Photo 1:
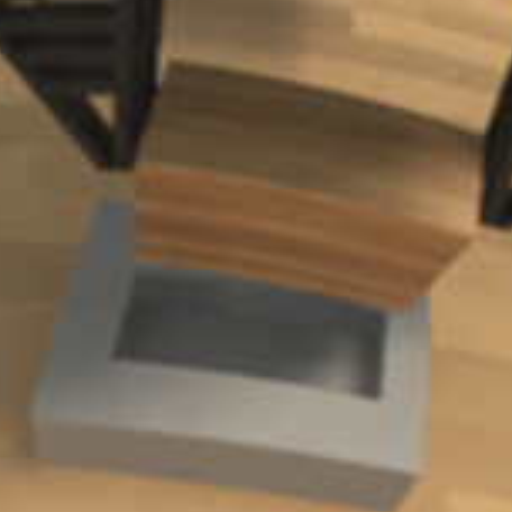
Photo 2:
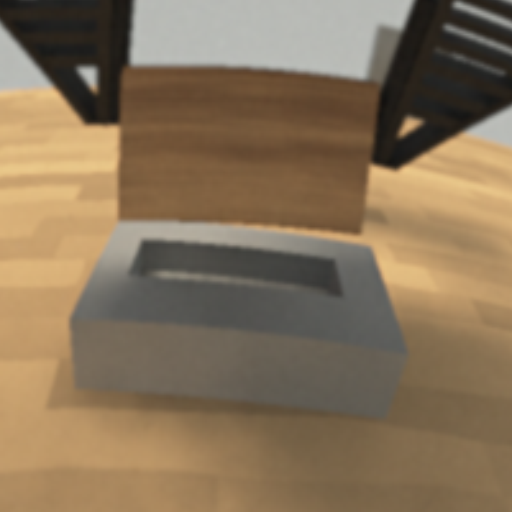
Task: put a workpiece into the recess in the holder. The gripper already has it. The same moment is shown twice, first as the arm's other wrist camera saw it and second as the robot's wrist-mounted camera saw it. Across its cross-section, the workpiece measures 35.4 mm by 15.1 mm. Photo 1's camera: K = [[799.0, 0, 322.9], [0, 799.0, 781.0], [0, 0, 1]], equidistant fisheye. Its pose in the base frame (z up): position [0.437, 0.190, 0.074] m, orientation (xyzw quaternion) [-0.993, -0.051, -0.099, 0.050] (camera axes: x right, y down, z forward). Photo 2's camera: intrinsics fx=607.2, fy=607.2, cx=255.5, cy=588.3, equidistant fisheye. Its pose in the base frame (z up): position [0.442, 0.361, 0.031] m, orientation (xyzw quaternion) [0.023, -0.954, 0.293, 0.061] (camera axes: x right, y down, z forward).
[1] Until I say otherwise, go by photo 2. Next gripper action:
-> Tilt the workpiece's back end 3° right and 16° towards the camera, pivoting on its leading end. Move the workpiece 0.6 mm right and 8.1 mm away from the camera. Then guide it straight in.
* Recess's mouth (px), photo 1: (255, 331)
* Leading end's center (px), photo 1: (281, 235)
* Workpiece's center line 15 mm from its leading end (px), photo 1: (304, 179)
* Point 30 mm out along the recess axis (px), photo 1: (293, 174)
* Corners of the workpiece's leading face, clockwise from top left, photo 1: (158, 167), (418, 222), (404, 314), (133, 261)
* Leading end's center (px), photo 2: (239, 220)
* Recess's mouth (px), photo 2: (237, 263)
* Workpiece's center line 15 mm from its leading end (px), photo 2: (246, 128)
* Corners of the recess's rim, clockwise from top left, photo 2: (142, 238), (334, 259), (343, 297), (127, 275)
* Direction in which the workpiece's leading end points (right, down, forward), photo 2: [-0.07, 0.76, 0.64]
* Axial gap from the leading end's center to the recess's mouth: 11.7 mm
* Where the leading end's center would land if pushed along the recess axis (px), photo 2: (231, 283)
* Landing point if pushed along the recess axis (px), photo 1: (268, 289)
